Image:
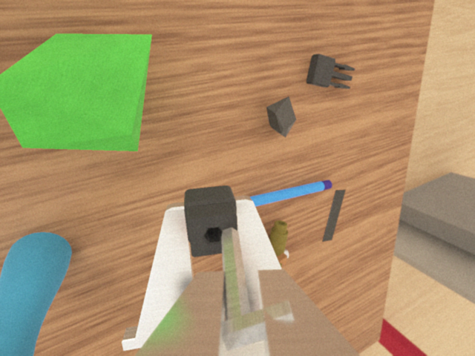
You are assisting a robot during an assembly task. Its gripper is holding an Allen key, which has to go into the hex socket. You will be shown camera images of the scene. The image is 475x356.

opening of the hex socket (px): x=214, y=236
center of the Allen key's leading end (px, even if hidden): x=229, y=234
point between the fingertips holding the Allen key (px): x=241, y=277
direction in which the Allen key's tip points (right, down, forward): [-0.08, -0.40, 0.91]
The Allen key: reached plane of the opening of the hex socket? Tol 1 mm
yes
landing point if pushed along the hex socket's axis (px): x=229, y=233
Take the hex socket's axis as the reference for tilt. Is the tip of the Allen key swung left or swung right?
It's swung right.
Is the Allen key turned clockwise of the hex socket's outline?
No.
